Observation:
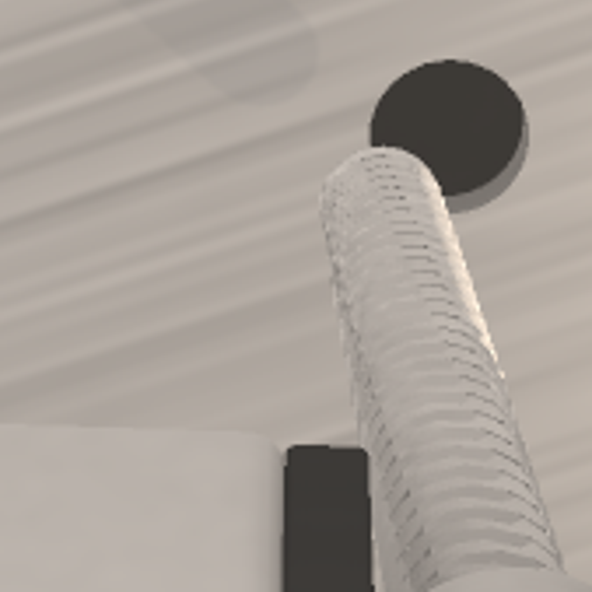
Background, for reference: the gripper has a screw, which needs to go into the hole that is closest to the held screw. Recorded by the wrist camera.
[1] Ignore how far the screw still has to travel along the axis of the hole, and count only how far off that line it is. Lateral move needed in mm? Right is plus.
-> 2.6 mm
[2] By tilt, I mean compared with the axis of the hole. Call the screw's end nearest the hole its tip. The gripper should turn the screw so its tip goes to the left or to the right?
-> So the tip goes to the right.
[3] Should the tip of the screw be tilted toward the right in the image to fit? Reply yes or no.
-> yes
